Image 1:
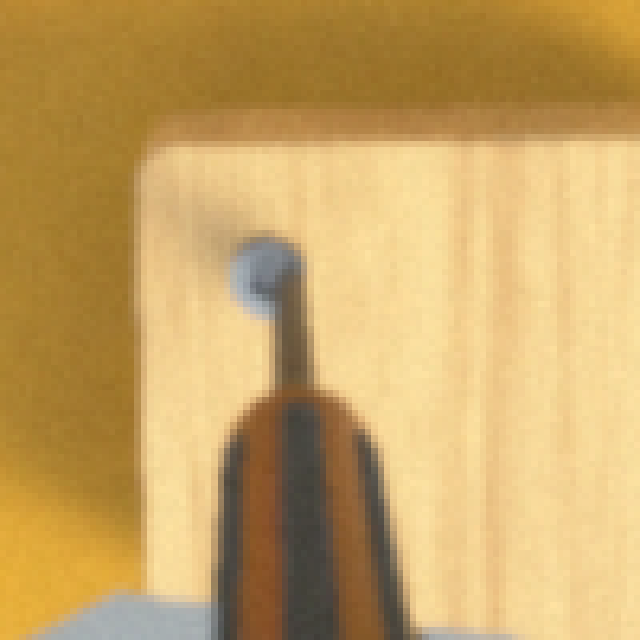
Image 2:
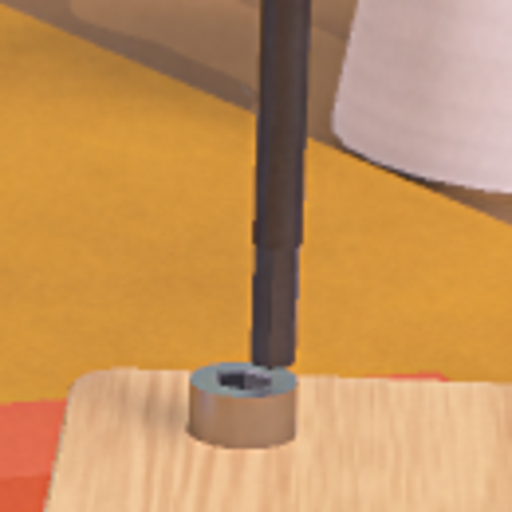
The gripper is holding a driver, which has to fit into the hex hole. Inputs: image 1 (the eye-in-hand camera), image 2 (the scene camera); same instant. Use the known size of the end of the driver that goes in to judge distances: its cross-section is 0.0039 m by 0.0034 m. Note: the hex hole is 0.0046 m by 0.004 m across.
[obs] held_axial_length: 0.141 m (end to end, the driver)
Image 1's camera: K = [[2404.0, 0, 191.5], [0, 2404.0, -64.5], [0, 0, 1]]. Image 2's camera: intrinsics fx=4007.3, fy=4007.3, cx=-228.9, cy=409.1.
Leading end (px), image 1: (289, 282)
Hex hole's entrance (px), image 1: (268, 280)
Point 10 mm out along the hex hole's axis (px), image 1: (269, 299)
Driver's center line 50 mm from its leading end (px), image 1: (295, 395)
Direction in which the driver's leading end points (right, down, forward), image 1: [0.03, -0.05, 1.00]
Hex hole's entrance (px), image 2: (243, 379)
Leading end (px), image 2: (272, 362)
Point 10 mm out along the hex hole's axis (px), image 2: (248, 260)
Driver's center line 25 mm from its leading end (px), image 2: (284, 58)
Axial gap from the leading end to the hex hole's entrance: 0.1 cm
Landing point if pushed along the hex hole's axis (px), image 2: (272, 380)
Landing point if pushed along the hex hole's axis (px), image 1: (289, 279)
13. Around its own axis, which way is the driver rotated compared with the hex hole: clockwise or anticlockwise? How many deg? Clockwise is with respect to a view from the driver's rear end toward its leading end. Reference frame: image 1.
Unclear from this view: probably between 16° clockwise and 26° anticlockwise. I'd look again from closer, or from another side.
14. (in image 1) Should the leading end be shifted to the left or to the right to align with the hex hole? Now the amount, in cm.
Left, 0.2 cm
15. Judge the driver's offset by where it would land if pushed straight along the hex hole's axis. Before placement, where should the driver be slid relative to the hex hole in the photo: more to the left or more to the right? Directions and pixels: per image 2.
It should be slid more to the left.
